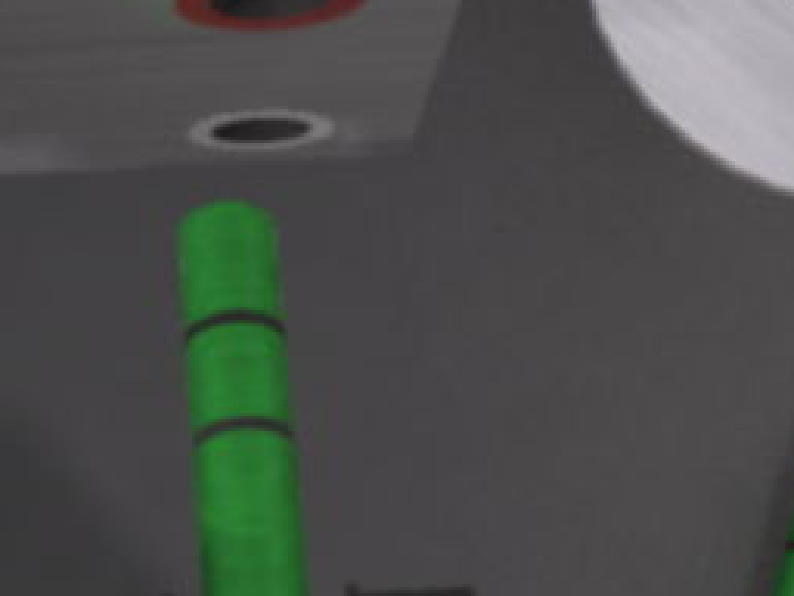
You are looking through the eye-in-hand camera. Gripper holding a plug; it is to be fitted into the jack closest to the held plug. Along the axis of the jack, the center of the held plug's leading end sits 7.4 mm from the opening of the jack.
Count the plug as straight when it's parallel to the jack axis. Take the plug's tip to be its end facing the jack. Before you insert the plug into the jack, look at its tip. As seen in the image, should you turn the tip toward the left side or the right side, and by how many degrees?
The right side, 2 degrees
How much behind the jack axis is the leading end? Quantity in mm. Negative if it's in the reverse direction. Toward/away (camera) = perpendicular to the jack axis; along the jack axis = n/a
-5.9
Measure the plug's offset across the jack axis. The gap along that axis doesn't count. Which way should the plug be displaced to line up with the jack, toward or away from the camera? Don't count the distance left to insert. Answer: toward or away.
away
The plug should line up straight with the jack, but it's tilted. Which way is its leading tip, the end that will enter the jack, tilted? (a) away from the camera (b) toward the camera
a
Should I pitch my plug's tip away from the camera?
No.
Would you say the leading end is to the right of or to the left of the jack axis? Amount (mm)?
left, 2.7 mm
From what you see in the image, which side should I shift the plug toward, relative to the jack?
The right
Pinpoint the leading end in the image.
(225, 218)
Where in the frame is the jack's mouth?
(261, 130)
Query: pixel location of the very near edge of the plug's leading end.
(224, 199)
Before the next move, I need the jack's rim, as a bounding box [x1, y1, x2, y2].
[210, 116, 311, 143]
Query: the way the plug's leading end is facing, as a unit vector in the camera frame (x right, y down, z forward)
[-0.04, -0.84, 0.54]
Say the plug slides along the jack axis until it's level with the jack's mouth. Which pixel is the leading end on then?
(220, 109)
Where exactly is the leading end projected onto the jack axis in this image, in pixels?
(266, 235)
